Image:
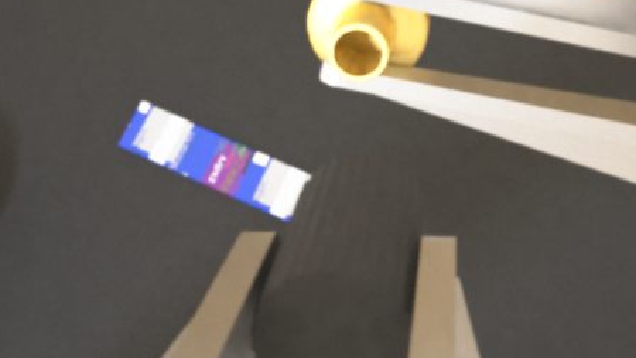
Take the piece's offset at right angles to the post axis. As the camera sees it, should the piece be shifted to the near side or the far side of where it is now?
the near side
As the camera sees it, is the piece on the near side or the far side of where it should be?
the far side
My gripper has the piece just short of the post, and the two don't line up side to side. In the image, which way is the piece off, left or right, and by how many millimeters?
Right, 9.6 mm
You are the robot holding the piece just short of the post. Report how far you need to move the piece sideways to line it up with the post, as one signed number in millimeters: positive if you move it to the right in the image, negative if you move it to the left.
-9.6 mm
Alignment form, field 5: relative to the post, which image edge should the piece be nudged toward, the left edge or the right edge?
Left edge
